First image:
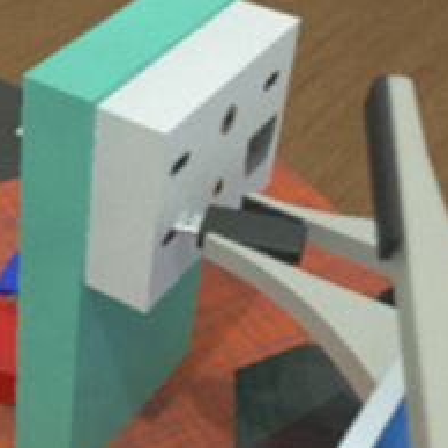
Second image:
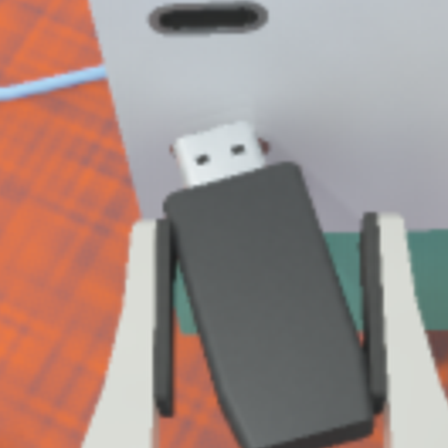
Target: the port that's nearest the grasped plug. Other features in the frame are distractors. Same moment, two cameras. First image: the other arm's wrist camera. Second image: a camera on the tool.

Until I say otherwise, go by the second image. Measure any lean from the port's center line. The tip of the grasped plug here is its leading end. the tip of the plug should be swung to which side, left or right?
right
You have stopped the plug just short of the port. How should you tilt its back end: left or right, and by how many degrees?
Left, 15°
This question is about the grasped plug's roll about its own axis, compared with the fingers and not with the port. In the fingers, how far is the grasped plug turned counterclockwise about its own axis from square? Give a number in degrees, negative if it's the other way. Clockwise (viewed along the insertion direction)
2
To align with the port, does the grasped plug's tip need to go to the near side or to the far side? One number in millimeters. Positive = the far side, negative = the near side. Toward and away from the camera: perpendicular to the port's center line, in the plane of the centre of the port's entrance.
5.7
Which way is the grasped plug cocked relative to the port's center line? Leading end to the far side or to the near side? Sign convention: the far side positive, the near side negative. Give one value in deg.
4
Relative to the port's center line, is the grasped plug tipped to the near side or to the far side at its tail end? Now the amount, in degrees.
4° to the near side
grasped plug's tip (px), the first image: (177, 220)
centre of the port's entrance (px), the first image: (171, 234)
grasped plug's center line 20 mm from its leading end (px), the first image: (250, 235)
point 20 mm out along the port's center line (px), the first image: (236, 262)
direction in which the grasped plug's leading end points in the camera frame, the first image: [-0.93, -0.18, 0.31]
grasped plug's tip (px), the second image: (212, 134)
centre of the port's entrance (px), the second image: (219, 148)
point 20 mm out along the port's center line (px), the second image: (220, 324)
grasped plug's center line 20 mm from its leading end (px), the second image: (267, 306)
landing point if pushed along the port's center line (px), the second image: (212, 121)
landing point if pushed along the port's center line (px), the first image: (172, 218)
